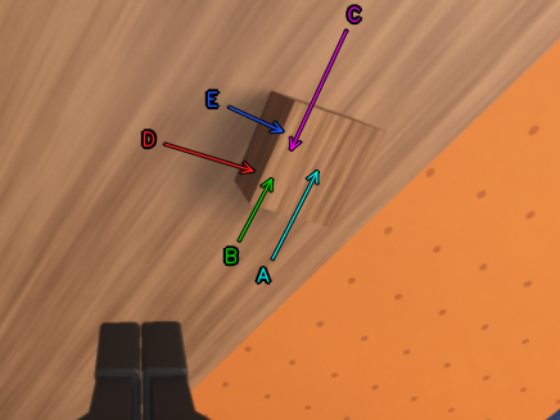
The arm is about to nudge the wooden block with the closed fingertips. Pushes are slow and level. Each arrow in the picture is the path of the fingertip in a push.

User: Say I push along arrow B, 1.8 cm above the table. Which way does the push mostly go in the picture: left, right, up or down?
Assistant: up

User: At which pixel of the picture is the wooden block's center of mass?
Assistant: (301, 159)

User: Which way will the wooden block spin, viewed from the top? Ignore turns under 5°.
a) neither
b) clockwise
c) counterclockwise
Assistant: b
